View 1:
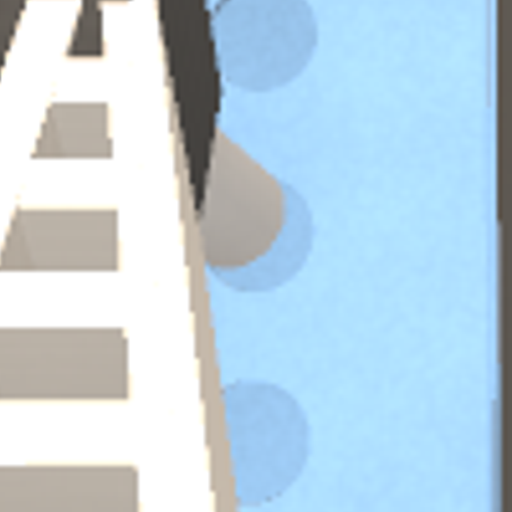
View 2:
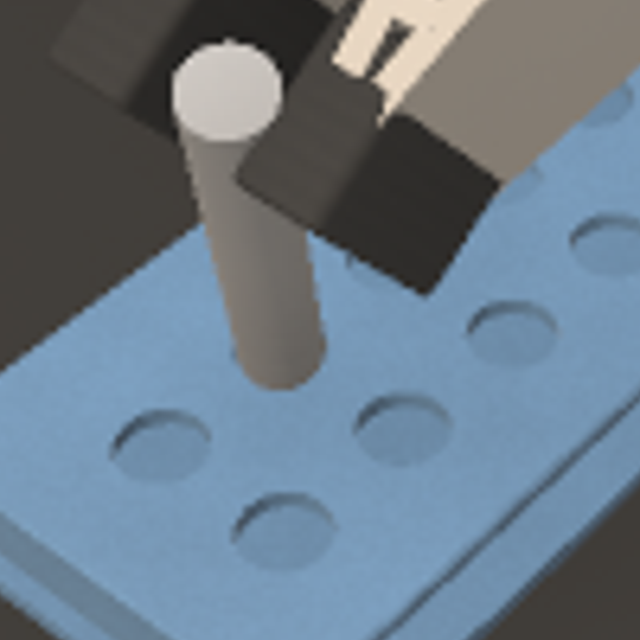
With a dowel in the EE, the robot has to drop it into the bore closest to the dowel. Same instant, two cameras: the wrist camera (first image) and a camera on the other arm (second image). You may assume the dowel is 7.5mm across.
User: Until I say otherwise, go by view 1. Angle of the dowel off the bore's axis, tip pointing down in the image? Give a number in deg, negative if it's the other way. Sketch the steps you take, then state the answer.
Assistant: Tip at (235, 216)
10 mm back along its center line: (176, 168)
If it were straight, that would be at (211, 209)
The difference has a component of 41.1 px up in the image
At about 15.31 px/mm, that's 41.1 / 15.31 = 2.7 mm
Its tail end leans asin(2.7 / 10) = 16° that way, so its tip points down in the image
=> 16

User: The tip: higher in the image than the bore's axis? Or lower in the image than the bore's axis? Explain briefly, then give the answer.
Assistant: Tip at (235, 216), bore at (256, 233)
Gap along the axis ≈ 1.8 mm
Pushed straight in, it lands at (239, 217)
Its miss has a component of 15.9 px up in the image
Scale that way ≈ 14.29 px/mm
Offset = 15.9 / 14.29 = 1.1 mm
=> higher
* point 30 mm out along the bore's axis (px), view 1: (178, 213)
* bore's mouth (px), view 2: (281, 349)
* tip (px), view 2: (281, 349)
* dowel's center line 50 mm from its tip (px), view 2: (228, 97)
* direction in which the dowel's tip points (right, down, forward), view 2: [-0.08, 0.43, 0.90]
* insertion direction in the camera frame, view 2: [-0.04, 0.74, 0.68]
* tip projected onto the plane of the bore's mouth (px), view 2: (282, 363)
